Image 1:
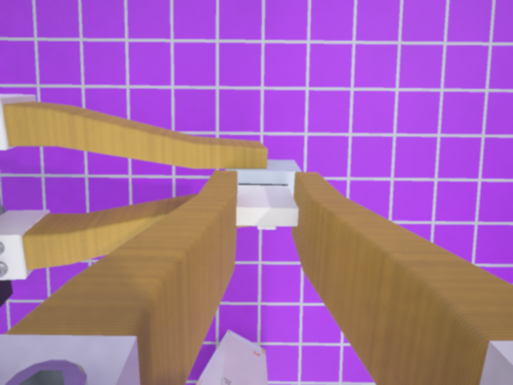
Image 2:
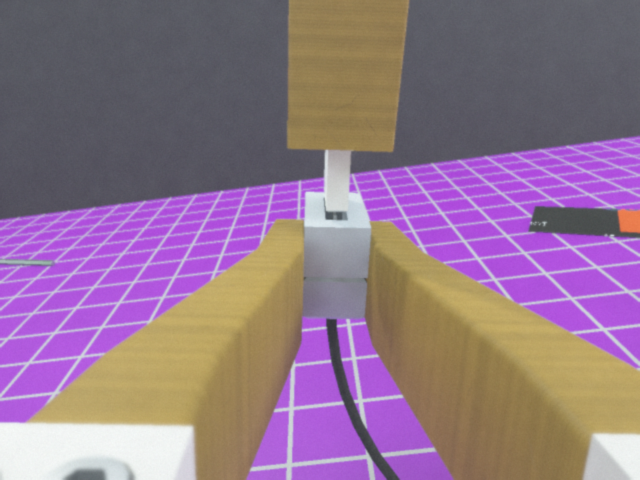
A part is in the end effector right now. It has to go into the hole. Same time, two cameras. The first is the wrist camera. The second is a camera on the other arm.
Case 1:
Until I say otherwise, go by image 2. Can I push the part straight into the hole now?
Yes. It's lined up and straight, so push it straight in.

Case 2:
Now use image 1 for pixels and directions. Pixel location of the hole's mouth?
(263, 190)

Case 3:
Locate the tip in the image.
(262, 192)

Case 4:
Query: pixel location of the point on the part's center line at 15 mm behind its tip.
(265, 203)

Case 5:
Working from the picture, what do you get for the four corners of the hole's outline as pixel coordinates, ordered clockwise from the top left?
(238, 183), (288, 184), (287, 198), (238, 197)

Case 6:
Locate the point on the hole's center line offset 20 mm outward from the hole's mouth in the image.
(265, 207)

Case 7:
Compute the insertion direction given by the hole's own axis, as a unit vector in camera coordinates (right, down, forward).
[-0.01, -0.27, 0.96]

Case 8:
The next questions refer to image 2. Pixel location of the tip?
(335, 200)

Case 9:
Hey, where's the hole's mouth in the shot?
(335, 208)

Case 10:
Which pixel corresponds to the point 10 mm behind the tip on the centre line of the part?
(336, 160)

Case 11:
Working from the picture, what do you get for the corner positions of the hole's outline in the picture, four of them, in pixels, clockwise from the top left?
(323, 197), (343, 197), (348, 220), (325, 219)

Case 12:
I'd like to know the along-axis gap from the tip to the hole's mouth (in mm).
2.0

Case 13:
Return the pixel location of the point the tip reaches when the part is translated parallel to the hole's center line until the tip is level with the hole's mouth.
(334, 208)

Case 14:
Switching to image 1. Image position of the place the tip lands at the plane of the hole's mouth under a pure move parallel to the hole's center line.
(262, 190)
